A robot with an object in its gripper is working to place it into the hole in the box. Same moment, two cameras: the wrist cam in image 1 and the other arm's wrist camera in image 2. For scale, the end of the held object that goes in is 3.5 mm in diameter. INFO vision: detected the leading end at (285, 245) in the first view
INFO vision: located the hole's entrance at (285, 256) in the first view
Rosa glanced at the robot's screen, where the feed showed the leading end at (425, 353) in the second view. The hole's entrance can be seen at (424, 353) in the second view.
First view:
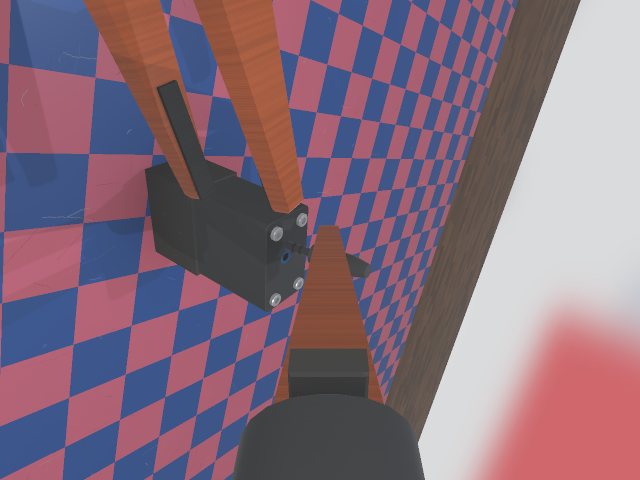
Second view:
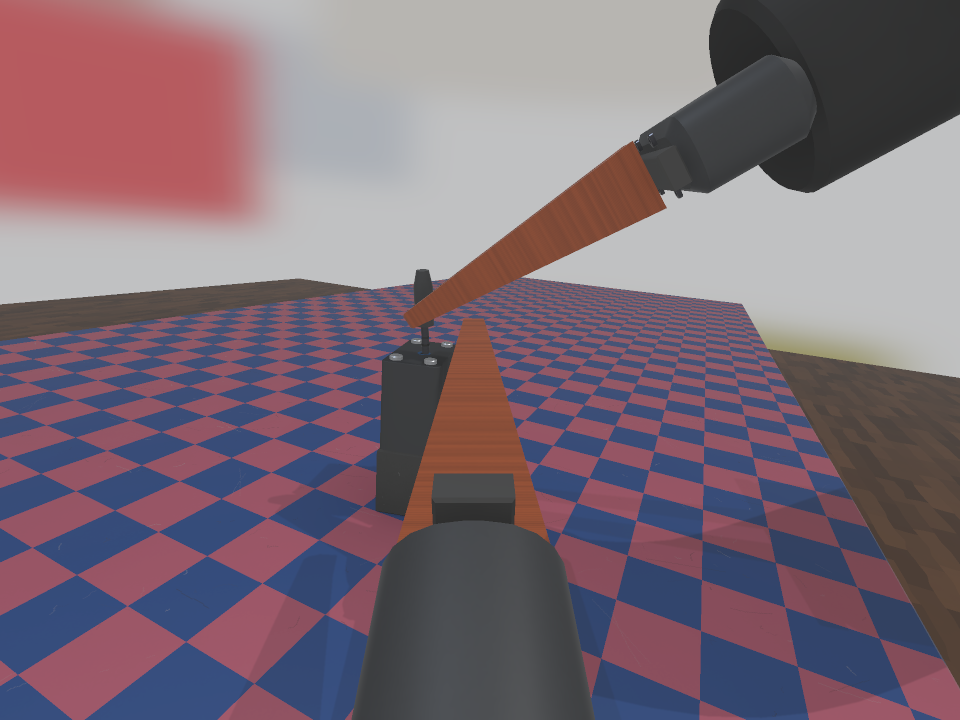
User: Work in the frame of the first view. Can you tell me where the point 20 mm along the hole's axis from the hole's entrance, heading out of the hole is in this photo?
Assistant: (322, 275)
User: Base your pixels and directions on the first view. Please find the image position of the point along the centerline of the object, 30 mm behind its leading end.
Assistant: (347, 264)
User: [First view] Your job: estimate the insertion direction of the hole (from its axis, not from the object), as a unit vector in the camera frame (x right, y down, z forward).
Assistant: [-0.80, -0.36, 0.47]
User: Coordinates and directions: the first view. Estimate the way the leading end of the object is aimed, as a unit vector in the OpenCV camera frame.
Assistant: [-0.84, -0.25, 0.48]
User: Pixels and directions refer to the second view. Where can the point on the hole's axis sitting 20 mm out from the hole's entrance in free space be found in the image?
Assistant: (426, 312)
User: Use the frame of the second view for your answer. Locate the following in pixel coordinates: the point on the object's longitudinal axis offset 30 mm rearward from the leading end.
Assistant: (423, 290)
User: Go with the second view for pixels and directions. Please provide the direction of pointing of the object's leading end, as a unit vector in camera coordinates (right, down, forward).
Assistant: [0.00, 0.94, 0.35]
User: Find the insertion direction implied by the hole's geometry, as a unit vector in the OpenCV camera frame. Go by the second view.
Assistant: [-0.08, 0.96, 0.27]
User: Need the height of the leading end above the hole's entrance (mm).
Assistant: 2.2 mm
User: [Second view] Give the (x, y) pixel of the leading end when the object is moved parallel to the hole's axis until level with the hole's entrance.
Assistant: (425, 358)
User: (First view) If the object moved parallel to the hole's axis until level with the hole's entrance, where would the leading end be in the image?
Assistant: (281, 243)
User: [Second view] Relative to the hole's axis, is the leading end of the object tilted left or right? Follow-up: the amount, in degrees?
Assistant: Right, 5 degrees
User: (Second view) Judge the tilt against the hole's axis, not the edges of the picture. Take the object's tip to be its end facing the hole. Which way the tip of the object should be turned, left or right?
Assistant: It should be turned to the left.
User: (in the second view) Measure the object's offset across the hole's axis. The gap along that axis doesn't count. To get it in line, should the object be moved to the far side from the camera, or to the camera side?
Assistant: To the far side from the camera, 8.9 mm.
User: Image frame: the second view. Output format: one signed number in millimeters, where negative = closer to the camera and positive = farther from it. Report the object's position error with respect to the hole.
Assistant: -8.9
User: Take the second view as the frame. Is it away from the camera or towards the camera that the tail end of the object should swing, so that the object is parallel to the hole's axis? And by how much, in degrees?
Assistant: Away, 5 degrees
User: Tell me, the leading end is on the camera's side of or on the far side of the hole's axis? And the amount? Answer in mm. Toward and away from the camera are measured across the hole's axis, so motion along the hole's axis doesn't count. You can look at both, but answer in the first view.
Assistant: Camera's side, 7.7 mm
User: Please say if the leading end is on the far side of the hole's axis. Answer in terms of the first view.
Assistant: No
